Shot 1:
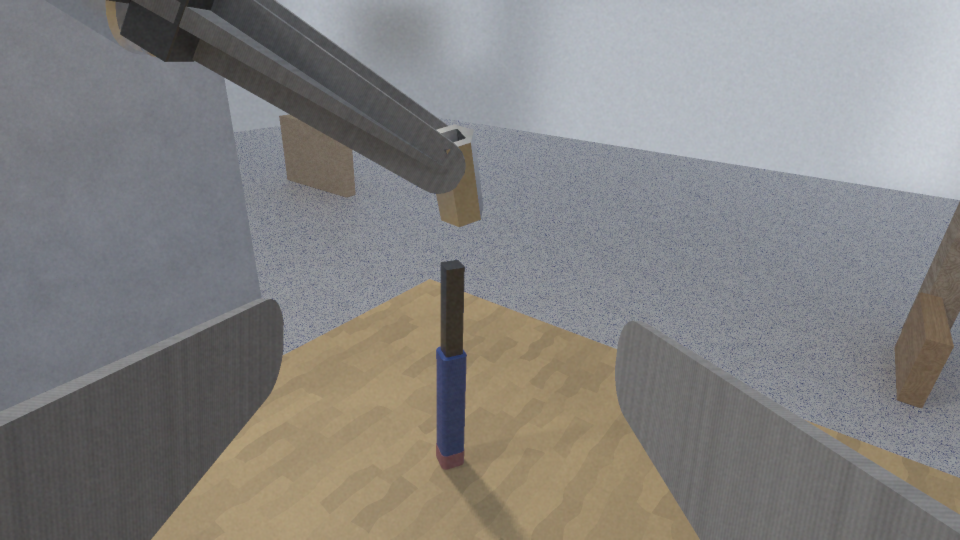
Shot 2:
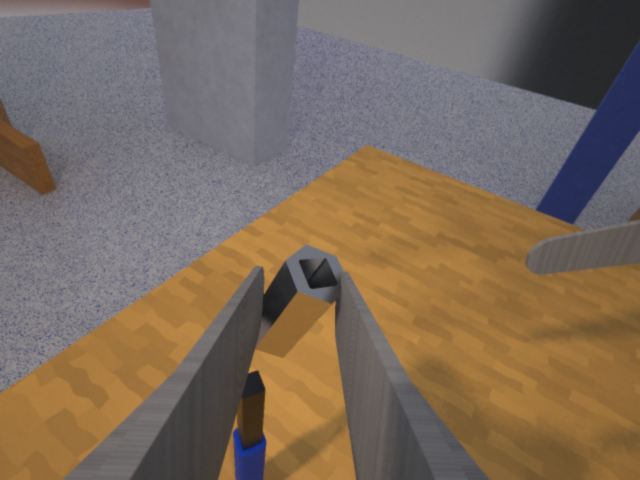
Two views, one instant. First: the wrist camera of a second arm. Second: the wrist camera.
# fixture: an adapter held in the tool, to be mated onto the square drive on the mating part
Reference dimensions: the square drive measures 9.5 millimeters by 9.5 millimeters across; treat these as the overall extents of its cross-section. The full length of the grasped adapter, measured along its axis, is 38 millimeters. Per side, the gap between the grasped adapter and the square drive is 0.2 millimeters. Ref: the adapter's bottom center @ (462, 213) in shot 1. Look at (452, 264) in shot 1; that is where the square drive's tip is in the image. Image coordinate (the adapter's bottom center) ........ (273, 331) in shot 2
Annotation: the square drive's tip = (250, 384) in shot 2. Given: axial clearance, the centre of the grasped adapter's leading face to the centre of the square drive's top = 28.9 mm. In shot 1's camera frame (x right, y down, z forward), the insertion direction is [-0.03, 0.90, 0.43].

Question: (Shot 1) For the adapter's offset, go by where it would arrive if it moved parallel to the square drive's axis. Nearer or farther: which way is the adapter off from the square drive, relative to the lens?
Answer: Nearer
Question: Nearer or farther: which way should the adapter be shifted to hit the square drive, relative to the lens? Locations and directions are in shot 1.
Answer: Farther
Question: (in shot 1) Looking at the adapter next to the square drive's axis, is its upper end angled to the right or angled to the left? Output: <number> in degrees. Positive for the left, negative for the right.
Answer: 8.5
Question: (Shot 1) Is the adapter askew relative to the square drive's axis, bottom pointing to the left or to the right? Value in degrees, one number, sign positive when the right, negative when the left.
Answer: 8.5
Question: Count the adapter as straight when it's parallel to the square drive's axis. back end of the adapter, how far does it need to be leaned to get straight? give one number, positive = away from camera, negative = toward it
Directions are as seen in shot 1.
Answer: +17.3°
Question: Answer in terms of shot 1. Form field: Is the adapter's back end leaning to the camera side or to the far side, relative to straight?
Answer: The back end leans 17.3° to the camera side.
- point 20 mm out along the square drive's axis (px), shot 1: (453, 225)
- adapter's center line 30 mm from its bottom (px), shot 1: (453, 154)
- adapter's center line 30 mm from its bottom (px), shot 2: (307, 287)
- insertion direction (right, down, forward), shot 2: [-0.13, 0.76, 0.64]
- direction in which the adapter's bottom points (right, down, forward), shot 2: [-0.42, 0.61, 0.67]
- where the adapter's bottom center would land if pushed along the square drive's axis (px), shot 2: (270, 373)
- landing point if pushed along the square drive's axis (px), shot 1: (461, 271)
